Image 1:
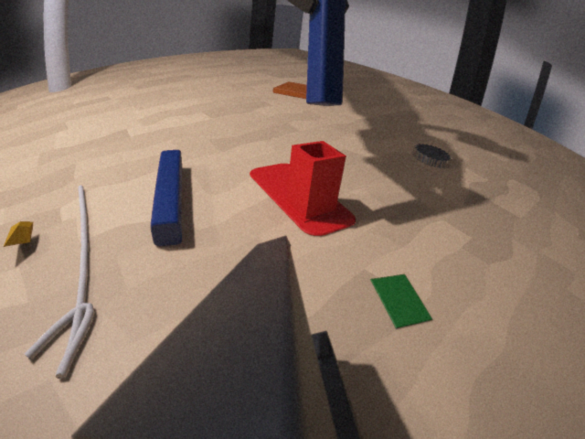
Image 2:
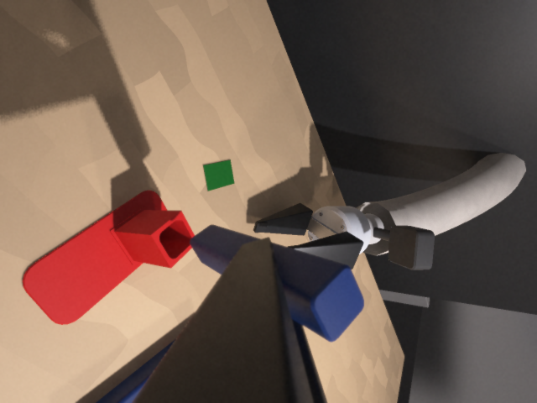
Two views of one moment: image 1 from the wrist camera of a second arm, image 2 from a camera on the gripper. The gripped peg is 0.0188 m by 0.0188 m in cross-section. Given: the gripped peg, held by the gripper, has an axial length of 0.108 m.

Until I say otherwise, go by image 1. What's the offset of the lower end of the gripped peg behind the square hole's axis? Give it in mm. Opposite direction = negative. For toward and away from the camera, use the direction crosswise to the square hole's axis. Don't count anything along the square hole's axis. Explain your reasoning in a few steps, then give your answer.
Image 1: leading end at x=324, y=104, square hole at x=318, y=150
Image 2: leading end at x=208, y=243, square hole at x=176, y=238
Let g be the gap along the axis, d the offset away from image 1's camera, and s the offset to the right in image 1
s ≈ -0.9 mm
In image 1 it looks 30.1 mm out along the axis: 0.92 g + 0.39 d = 30.1
In image 2 it looks 18.6 mm out along the axis: 0.6 g - 0.8 d - 0.06 s = 18.6
Solving: g = 32.3 mm, d = 1.0 mm
Answer: 1.0

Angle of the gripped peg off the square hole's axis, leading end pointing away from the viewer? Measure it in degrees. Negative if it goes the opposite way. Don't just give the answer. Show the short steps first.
If it were straight, the gripped peg would be seen about 75° from end-on
It's seen about 95° from end-on
Its back end leans 95 - 75 = 20° away from the viewer, so its leading end points toward the viewer
Answer: -20

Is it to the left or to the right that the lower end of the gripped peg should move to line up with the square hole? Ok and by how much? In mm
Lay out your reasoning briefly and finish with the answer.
Leading end at x=324, y=104, square hole at x=318, y=150
Gap along the axis ≈ 32.3 mm
Pushed straight in, it lands at x=317, y=149
Its miss has a component of 1.3 px to the left
Scale that way ≈ 1.46 px/mm
Offset = 1.3 / 1.46 = 0.9 mm
Answer: right, 0.9 mm
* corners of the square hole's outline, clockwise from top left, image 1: x=297, y=146, x=322, y=142, x=340, y=154, x=315, y=158
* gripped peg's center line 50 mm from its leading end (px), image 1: x=326, y=31
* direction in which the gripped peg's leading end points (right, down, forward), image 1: [-0.04, 0.96, 0.26]
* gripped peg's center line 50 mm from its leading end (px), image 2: x=248, y=262
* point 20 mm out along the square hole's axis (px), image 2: x=196, y=240
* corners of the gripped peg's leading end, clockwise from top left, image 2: x=189, y=240, x=212, y=224, x=225, y=246, x=203, y=263
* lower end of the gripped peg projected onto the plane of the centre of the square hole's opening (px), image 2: x=174, y=240
